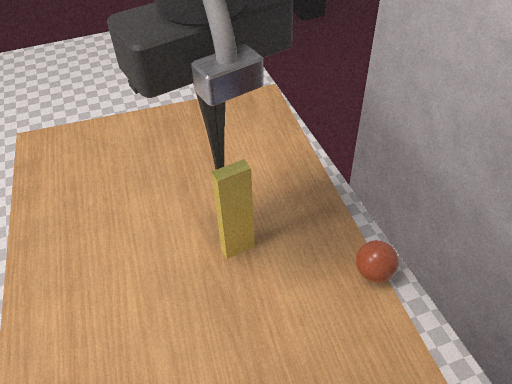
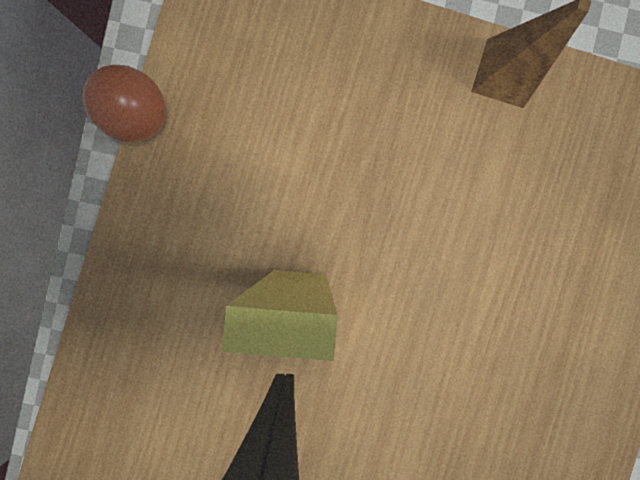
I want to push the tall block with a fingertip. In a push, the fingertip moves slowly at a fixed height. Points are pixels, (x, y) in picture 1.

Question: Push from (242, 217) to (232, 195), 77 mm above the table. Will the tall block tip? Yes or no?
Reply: Yes
